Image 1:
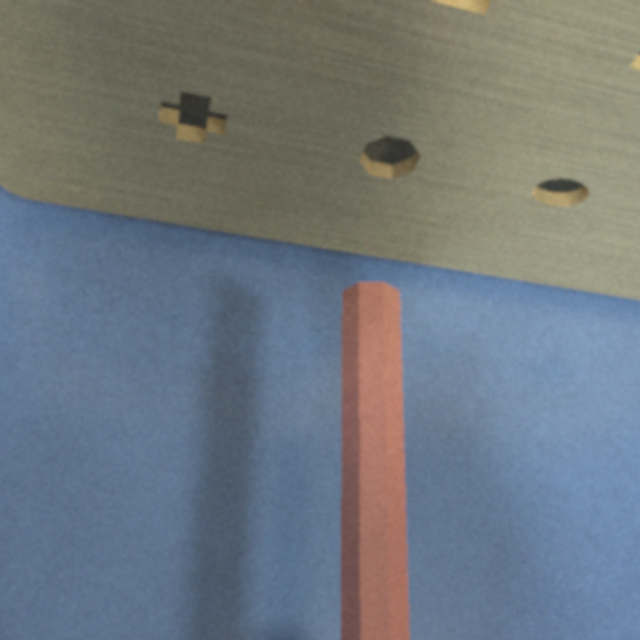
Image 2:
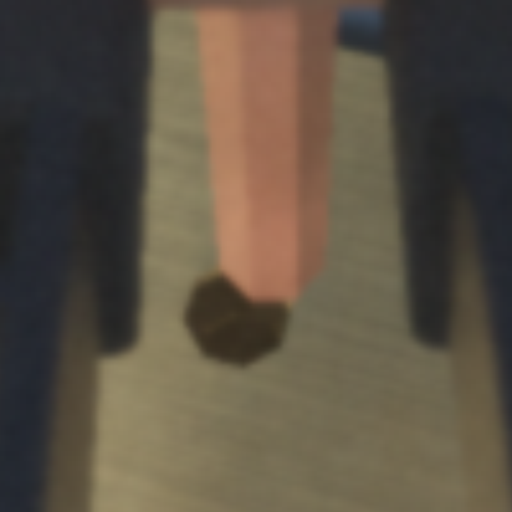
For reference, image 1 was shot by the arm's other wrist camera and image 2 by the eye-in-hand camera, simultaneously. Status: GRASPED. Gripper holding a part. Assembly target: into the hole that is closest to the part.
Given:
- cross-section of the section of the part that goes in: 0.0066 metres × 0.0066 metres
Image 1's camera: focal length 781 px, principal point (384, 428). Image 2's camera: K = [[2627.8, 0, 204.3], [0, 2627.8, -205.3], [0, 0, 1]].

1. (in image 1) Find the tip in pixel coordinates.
(371, 297)
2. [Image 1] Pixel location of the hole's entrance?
(389, 158)
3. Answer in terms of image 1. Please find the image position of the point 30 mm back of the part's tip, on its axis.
(374, 552)
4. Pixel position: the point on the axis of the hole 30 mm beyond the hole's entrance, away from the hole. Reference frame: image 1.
(395, 368)
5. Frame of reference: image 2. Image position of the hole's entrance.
(237, 313)
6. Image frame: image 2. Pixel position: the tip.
(272, 247)
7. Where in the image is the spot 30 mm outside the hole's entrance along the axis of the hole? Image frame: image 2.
(227, 191)
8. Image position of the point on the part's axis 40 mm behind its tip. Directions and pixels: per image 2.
(267, 35)
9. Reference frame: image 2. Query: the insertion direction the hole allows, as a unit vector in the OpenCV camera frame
[0.03, 0.42, 0.91]
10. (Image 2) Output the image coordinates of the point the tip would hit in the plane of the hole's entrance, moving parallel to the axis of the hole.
(275, 328)
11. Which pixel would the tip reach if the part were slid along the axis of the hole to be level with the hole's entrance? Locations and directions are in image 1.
(368, 151)
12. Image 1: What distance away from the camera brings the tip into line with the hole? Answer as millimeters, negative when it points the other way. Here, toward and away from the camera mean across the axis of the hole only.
1.2
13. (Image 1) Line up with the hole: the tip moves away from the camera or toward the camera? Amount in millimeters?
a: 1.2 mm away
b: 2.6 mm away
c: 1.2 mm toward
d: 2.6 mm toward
a
